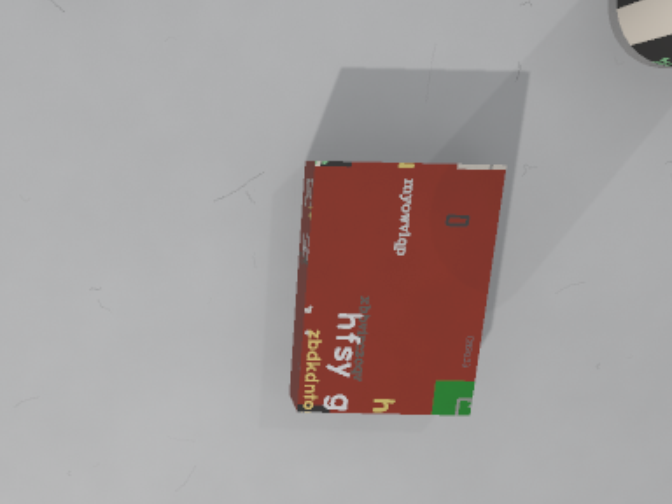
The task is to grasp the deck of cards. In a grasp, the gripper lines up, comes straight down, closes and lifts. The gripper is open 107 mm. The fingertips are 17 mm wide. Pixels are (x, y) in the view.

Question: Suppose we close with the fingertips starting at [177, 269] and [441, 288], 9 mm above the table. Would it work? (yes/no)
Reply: no
